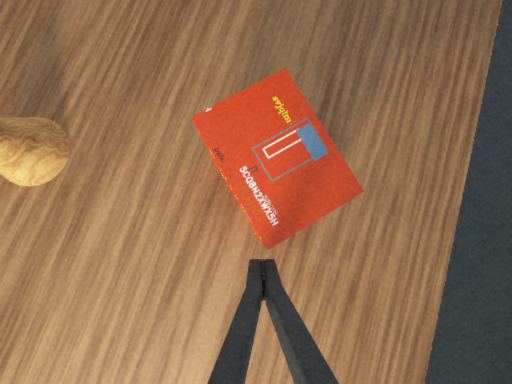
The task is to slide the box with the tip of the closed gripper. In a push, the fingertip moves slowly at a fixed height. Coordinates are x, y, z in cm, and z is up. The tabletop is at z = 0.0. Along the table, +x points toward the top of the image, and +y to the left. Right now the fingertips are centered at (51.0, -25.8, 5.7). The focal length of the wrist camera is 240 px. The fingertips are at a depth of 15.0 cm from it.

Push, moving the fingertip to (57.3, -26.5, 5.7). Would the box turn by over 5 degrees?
No

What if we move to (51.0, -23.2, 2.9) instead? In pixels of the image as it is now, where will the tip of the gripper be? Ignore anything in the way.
(223, 262)

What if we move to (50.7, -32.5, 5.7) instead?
(366, 272)

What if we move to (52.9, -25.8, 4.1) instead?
(260, 236)
